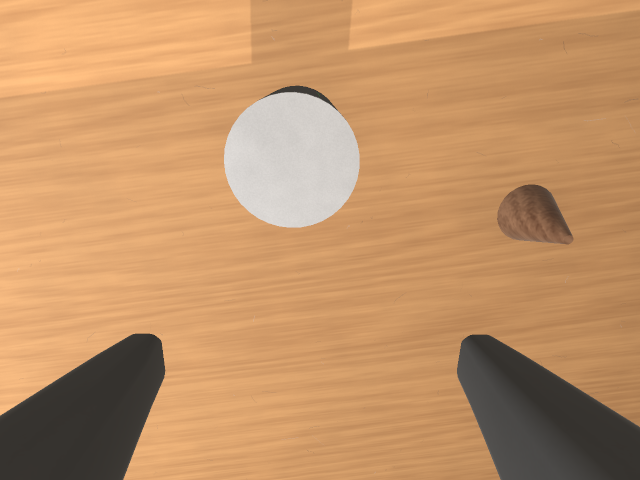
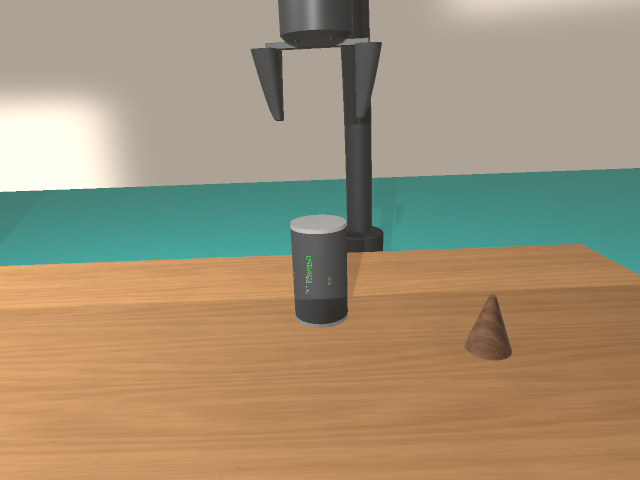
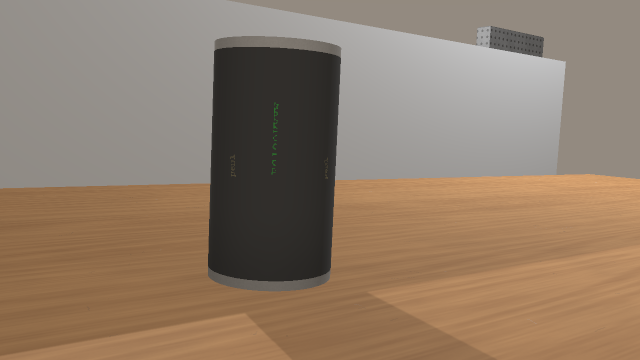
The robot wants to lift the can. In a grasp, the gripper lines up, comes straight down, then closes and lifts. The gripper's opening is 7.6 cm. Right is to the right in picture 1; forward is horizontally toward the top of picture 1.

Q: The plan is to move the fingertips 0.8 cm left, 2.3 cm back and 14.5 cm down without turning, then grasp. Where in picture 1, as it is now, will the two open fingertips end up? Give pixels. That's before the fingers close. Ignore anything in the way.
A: (231, 238) and (360, 240)

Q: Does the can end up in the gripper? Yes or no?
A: No
